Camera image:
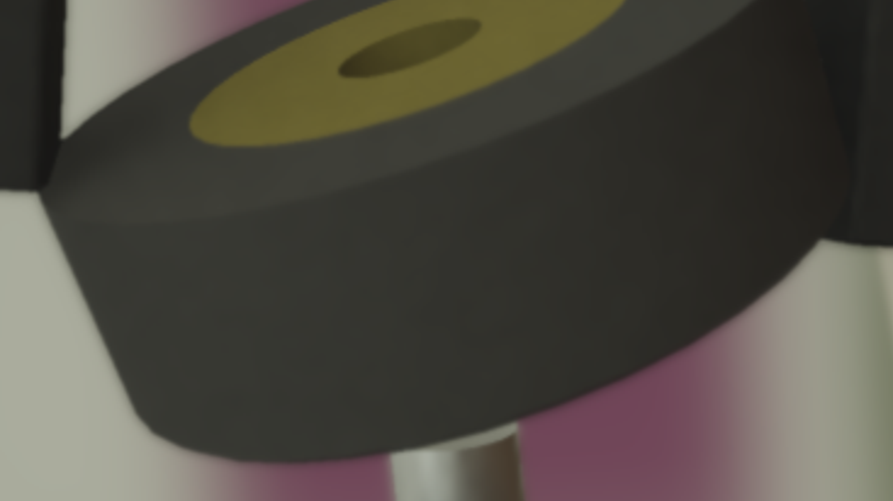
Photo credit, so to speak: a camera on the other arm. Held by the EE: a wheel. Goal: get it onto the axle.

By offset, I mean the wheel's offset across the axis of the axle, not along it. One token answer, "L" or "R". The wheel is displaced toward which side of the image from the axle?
R
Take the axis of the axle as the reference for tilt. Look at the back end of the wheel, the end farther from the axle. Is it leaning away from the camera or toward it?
Toward it
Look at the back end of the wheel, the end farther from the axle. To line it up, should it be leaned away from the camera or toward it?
Away
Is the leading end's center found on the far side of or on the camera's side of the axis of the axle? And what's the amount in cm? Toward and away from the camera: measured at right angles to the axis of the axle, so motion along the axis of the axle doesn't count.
far side, 0.03 cm
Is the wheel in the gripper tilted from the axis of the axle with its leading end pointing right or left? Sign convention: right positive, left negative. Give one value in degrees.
13
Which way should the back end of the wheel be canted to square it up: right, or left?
It should be canted right.
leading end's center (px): [488, 271]
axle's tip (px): [453, 432]
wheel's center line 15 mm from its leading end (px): [416, 68]
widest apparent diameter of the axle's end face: 131 px
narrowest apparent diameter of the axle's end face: 35 px
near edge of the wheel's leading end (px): [527, 424]
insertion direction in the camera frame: [0.09, 0.97, 0.24]
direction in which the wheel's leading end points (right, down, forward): [0.29, 0.87, 0.41]
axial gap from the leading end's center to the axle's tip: 1.09 cm
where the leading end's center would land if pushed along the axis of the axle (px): [504, 425]
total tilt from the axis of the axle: 16 degrees
